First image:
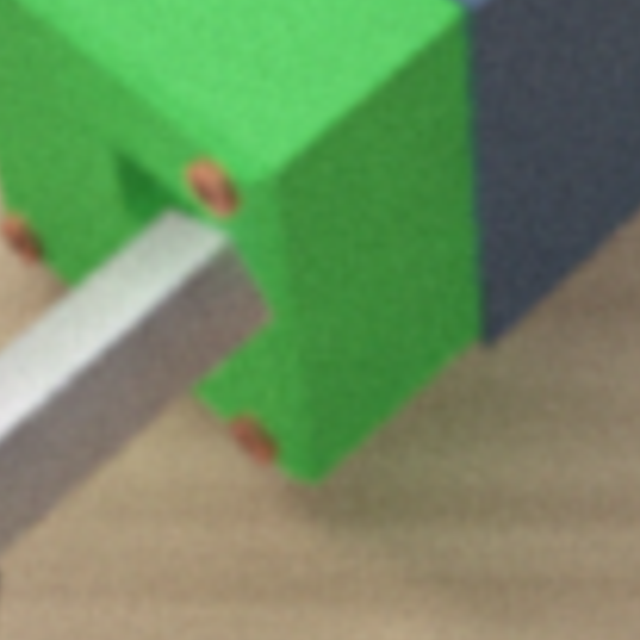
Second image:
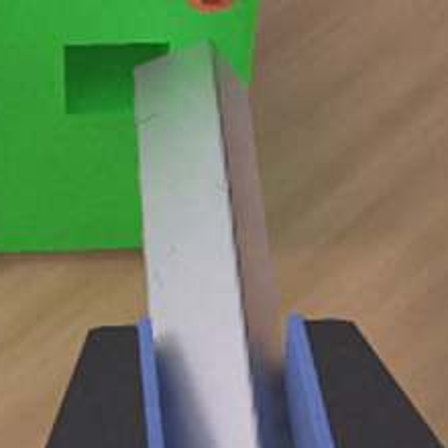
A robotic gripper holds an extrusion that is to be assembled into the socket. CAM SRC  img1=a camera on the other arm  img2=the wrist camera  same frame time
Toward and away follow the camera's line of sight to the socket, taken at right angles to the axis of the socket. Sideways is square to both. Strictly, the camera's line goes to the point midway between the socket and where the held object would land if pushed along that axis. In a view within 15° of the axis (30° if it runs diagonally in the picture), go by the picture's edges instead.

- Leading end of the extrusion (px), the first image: (221, 264)
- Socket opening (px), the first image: (159, 210)
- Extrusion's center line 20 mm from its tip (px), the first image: (53, 408)
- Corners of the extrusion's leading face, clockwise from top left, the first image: (167, 209), (229, 235), (276, 320), (213, 292)
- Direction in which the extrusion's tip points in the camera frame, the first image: [0.69, -0.58, 0.43]
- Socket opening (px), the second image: (116, 79)
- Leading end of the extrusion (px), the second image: (189, 79)
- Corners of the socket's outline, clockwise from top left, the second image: (62, 45), (169, 42), (166, 112), (65, 115)
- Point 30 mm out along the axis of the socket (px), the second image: (128, 306)
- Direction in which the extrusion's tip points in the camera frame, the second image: [-0.03, -0.78, 0.63]
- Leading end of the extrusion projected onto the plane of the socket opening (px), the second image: (189, 79)
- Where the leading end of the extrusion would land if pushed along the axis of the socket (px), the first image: (222, 263)
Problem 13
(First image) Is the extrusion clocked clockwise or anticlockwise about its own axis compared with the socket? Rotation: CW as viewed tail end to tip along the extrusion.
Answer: Anticlockwise
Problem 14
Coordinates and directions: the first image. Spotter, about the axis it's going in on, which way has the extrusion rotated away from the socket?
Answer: Counterclockwise
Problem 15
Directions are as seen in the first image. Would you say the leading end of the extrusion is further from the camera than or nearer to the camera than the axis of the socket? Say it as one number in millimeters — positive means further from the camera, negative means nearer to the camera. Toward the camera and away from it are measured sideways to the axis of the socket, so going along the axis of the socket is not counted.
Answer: -4
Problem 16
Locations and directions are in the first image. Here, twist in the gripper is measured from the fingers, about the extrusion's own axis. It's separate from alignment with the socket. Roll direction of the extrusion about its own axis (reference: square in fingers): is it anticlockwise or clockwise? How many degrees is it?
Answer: Anticlockwise, 29 degrees
